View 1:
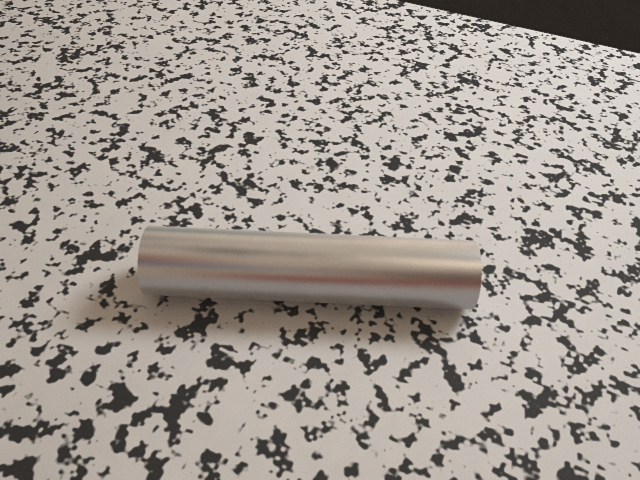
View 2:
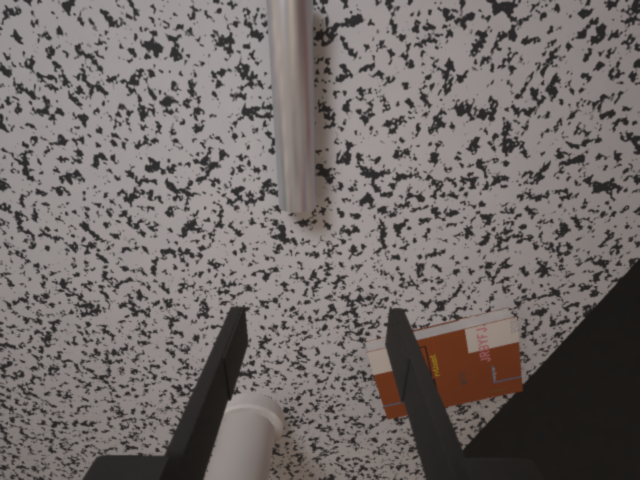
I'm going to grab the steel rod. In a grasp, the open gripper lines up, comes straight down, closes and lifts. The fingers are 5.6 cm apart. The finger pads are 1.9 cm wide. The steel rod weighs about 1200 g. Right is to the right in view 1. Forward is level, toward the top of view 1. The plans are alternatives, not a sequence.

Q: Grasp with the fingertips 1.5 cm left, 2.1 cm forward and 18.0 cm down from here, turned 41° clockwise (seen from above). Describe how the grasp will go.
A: A finger hits the steel rod on the way in.

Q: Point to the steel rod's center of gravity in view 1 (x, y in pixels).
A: [310, 267]

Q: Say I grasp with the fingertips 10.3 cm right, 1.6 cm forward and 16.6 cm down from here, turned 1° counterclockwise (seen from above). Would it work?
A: No

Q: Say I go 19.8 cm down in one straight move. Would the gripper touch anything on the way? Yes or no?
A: Yes

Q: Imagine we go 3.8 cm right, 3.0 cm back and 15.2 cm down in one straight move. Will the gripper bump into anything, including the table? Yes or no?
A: No

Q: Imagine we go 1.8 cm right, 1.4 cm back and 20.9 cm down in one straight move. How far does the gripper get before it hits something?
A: About 16.7 cm
